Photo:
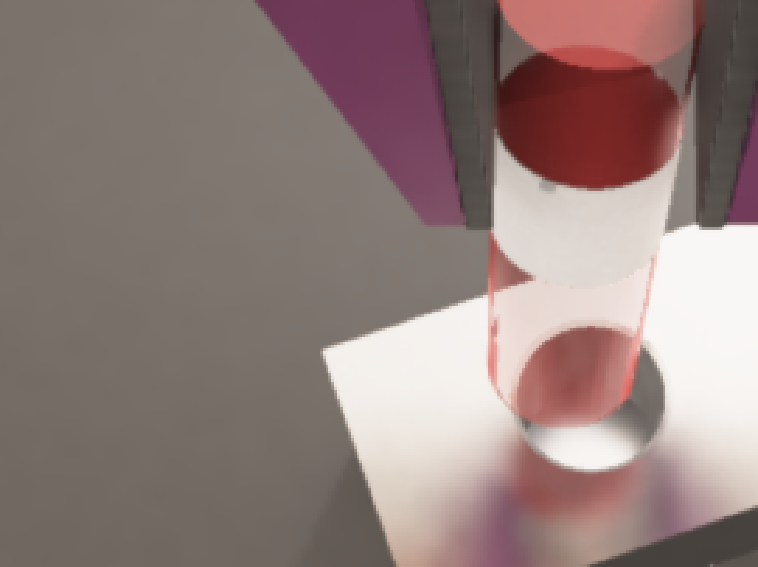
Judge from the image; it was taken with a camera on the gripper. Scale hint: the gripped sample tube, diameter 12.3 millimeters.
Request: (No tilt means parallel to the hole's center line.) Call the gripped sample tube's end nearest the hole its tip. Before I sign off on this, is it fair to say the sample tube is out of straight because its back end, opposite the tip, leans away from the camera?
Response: Yes
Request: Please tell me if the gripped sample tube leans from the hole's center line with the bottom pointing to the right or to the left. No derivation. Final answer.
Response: Left
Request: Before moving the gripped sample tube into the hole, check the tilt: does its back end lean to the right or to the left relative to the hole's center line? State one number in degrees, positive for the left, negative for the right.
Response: -5
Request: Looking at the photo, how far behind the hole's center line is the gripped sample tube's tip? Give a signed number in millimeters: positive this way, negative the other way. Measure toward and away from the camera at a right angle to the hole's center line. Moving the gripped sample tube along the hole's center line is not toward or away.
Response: -2.5
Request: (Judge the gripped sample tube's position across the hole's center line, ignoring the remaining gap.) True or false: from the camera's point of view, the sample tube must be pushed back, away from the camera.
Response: True
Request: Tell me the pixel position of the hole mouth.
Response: (591, 394)
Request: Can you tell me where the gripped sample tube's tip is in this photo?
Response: (560, 372)
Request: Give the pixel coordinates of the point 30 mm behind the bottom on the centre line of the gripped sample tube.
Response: (589, 102)
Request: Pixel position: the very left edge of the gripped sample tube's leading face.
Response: (494, 370)
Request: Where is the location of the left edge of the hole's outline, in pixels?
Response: (516, 395)
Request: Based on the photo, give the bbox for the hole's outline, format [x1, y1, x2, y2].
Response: [516, 323, 666, 466]
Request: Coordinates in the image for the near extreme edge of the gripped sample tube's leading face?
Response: (562, 428)
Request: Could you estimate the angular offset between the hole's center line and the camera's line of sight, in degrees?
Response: 20 degrees
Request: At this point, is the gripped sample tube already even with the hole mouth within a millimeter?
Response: No
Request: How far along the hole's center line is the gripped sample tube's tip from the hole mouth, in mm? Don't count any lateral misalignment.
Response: 12.6 mm
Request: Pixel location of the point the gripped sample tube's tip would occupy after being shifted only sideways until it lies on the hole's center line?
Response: (592, 344)
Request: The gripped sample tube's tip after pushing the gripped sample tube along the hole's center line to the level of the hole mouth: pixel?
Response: (562, 420)
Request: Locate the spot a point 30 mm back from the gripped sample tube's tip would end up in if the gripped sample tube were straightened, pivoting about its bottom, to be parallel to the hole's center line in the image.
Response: (551, 200)
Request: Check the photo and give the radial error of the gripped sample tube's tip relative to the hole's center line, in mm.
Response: 3.7 mm
